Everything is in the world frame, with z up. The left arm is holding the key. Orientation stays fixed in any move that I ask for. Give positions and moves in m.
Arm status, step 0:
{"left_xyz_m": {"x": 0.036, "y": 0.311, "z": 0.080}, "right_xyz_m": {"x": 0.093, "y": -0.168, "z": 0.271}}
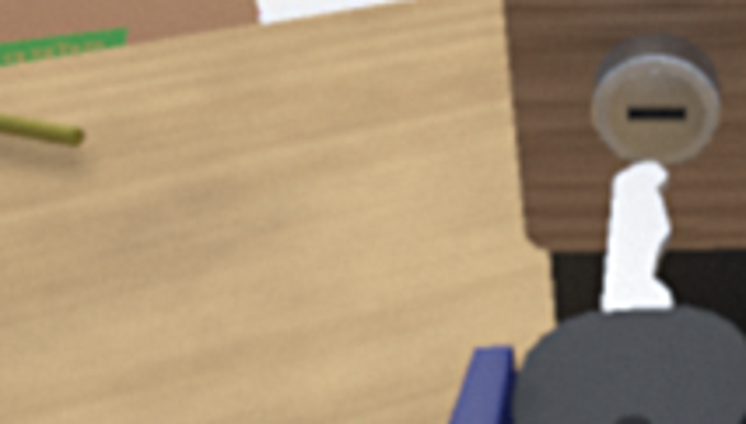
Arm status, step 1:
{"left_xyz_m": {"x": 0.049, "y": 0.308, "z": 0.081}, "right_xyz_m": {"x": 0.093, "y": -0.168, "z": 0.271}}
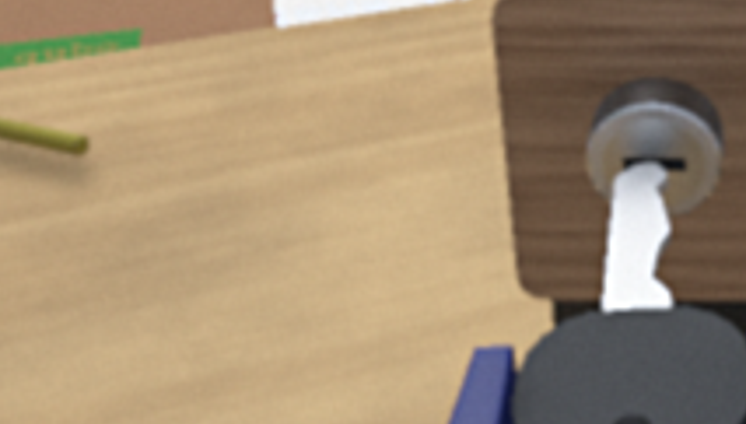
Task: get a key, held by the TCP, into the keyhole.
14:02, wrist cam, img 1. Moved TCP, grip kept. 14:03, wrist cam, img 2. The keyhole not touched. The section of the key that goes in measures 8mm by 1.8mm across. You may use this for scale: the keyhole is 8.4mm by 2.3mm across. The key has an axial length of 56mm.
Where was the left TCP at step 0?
{"x": 0.036, "y": 0.311, "z": 0.080}

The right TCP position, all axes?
{"x": 0.093, "y": -0.168, "z": 0.271}
